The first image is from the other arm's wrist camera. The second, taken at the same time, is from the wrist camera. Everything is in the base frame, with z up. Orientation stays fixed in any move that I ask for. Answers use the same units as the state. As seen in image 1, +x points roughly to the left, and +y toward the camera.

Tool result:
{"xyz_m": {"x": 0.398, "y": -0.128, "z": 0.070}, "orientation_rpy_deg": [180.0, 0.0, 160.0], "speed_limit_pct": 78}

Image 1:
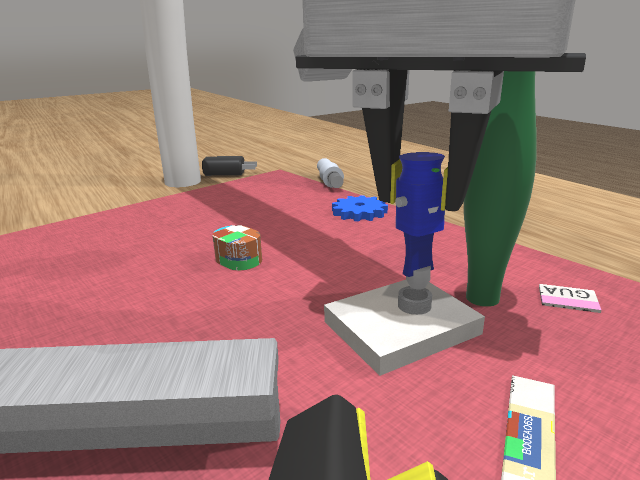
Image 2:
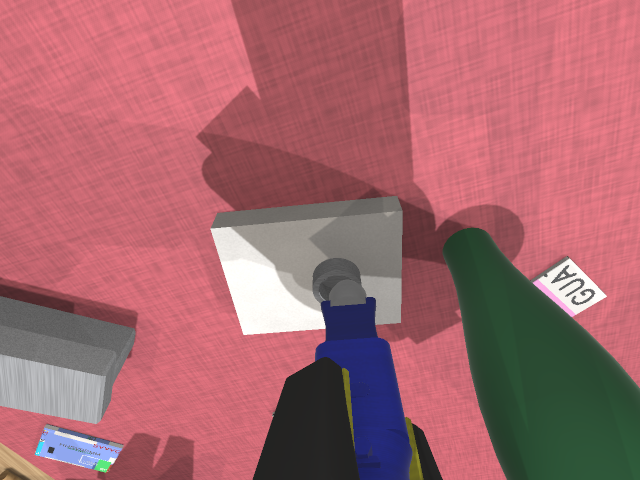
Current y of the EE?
-0.128
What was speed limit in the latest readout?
78%
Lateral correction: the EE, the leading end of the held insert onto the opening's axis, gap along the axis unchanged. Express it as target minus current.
{"x": 0.002, "y": 0.004, "z": 0.000}
